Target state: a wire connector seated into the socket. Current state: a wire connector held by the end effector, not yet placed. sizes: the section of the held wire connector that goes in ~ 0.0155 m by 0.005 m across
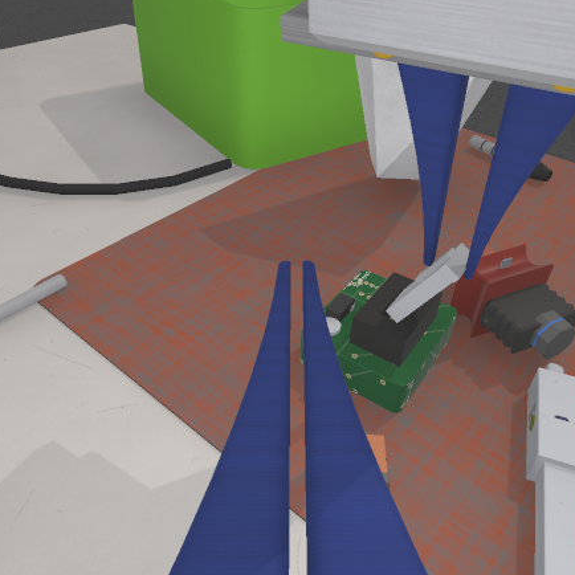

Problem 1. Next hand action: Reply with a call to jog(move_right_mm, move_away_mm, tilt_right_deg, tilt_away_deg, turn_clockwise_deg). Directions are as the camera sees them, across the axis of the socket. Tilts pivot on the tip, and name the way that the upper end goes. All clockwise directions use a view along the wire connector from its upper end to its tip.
jog(-0.3, 4.0, -33, 0, 1)

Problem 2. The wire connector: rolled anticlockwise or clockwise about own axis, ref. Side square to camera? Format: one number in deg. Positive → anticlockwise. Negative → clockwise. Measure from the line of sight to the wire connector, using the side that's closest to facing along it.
7

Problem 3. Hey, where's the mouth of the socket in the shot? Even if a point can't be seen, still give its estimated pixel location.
(399, 304)

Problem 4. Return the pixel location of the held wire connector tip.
(399, 306)

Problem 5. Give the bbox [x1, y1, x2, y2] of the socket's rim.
[380, 288, 417, 321]

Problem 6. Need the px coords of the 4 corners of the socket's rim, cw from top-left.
(402, 288), (417, 294), (395, 321), (380, 314)

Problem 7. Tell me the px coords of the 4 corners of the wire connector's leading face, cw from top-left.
(402, 290), (413, 301), (396, 323), (385, 311)

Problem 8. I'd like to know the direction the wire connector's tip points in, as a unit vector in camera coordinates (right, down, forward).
[-0.55, 0.54, 0.64]

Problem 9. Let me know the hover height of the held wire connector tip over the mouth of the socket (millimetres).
2.5 mm

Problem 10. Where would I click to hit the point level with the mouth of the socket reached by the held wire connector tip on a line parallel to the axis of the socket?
(398, 312)

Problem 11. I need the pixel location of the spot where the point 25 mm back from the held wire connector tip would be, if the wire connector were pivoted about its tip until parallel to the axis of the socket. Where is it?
(413, 240)
